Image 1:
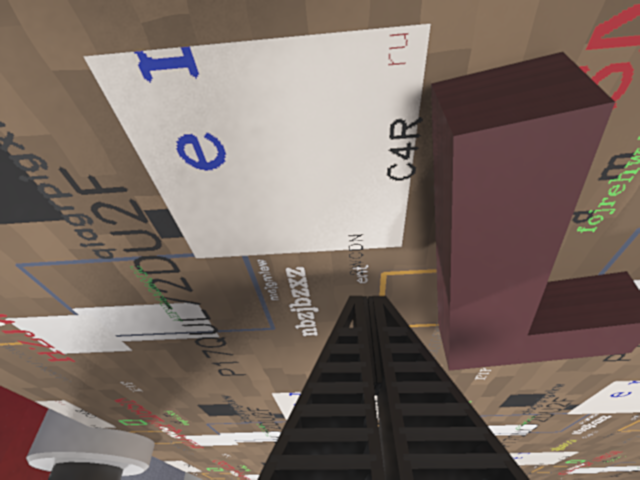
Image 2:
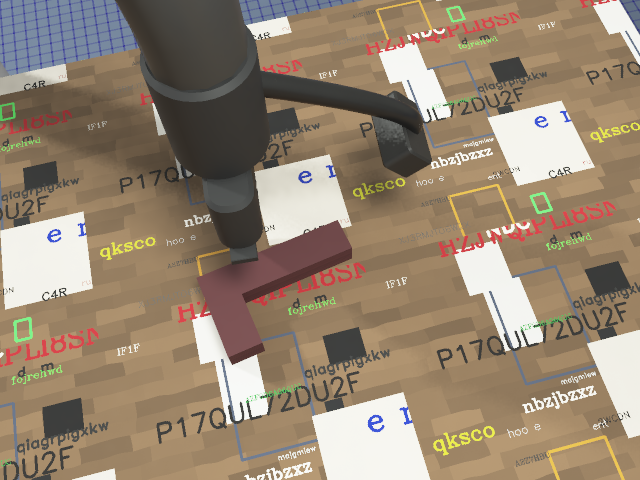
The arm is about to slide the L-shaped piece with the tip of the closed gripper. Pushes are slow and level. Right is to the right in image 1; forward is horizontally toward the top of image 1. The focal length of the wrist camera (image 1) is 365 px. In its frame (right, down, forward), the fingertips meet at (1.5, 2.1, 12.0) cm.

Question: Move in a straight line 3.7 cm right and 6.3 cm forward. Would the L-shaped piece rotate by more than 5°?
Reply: Yes.

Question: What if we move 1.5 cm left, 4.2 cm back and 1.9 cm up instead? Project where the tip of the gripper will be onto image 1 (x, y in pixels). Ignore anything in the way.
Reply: (320, 403)

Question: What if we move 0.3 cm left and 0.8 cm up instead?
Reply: (358, 326)

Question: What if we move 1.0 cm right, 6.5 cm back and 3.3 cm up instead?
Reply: (382, 459)
